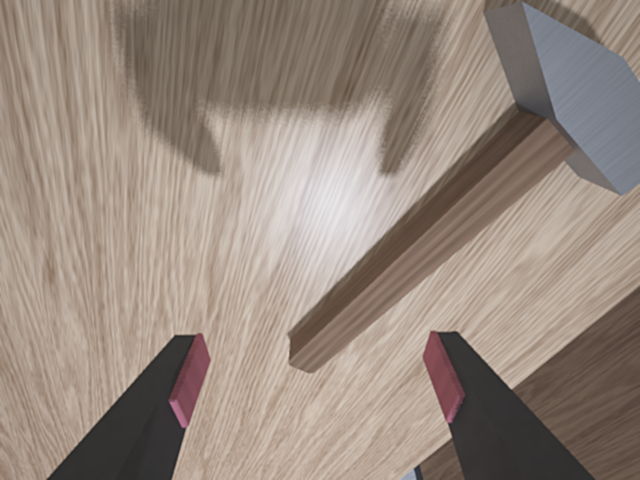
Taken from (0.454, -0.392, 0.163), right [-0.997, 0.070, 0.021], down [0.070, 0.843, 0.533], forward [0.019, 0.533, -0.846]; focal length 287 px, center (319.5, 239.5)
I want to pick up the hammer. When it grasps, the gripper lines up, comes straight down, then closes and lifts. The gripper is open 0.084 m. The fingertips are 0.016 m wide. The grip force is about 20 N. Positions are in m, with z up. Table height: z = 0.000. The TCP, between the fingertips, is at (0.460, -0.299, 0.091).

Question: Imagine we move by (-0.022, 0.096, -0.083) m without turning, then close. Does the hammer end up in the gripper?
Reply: No

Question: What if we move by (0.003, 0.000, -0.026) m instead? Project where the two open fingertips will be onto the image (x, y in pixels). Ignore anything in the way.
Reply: (218, 298) and (399, 296)

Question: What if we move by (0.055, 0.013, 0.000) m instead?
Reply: (82, 374) and (288, 371)

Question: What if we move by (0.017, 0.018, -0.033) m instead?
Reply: (204, 316) and (367, 314)

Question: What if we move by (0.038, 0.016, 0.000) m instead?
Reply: (127, 376) and (330, 373)
